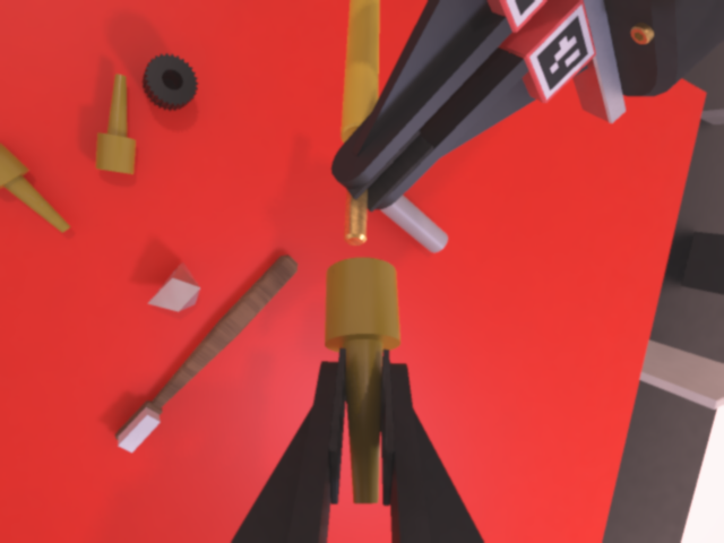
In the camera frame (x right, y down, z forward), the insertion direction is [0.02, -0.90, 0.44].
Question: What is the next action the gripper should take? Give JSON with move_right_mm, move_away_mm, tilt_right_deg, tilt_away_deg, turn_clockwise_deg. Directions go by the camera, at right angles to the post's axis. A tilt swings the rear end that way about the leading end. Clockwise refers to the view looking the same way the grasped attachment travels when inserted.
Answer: {"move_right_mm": -1.8, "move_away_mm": 2.2, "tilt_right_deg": -3, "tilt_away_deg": 0, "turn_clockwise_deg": 0}
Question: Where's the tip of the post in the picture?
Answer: (354, 241)
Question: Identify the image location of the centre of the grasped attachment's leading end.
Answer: (361, 272)
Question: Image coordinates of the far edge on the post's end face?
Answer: (354, 245)
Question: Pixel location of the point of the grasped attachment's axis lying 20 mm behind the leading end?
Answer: (362, 358)
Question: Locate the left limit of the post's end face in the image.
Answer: (346, 241)
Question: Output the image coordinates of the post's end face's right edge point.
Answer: (363, 242)
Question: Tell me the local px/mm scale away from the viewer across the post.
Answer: 2.0
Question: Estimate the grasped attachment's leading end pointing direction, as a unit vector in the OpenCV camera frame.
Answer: [-0.02, -0.89, 0.45]
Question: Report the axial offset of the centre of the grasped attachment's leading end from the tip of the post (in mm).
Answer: 9.5 mm
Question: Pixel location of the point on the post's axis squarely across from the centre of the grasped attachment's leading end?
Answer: (353, 276)
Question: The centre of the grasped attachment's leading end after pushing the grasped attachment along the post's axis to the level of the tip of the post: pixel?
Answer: (362, 237)
